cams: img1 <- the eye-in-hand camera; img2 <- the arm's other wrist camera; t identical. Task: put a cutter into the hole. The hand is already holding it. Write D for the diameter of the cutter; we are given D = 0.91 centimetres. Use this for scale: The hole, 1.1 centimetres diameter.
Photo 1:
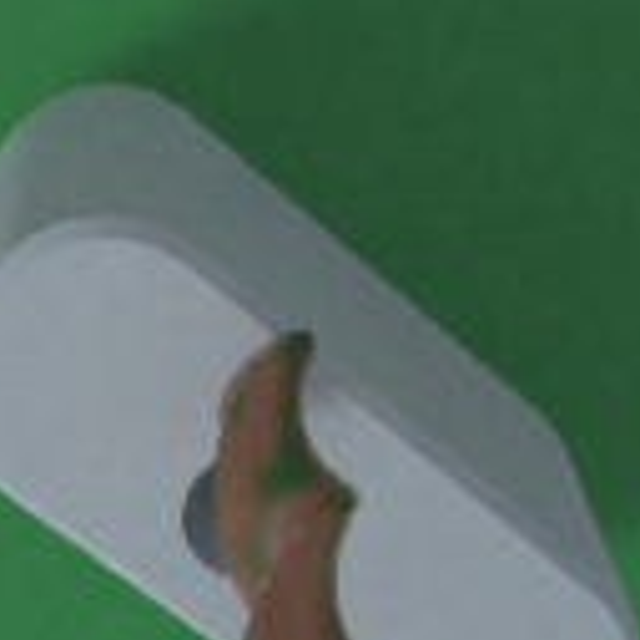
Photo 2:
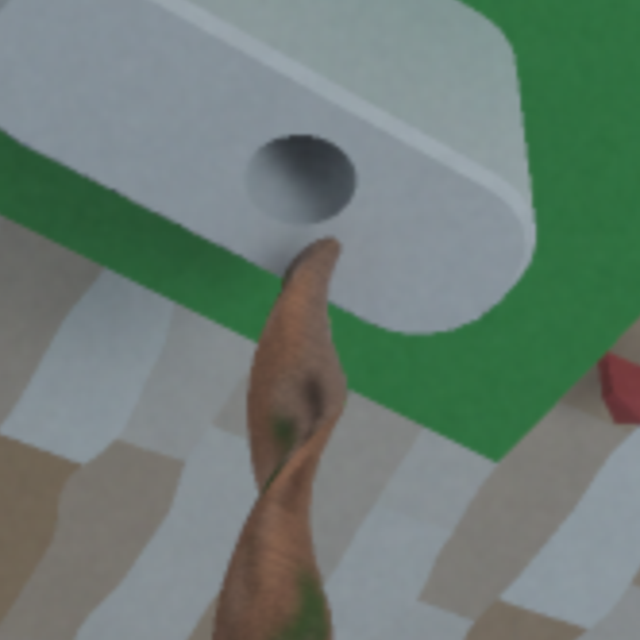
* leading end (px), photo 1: (266, 380)
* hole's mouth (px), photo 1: (257, 516)
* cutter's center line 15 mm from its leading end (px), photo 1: (283, 487)
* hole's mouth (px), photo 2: (300, 180)
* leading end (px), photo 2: (310, 267)
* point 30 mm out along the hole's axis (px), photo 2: (273, 441)
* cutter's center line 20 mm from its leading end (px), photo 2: (293, 434)
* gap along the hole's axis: 0 mm
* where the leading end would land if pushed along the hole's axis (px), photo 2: (310, 266)
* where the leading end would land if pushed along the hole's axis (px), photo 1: (266, 379)
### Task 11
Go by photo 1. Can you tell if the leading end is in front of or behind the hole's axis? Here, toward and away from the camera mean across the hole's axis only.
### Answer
in front
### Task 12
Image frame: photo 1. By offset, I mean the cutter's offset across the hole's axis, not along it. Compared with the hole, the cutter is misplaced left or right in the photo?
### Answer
Right
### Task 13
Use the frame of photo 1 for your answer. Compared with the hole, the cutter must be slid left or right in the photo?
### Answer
Left
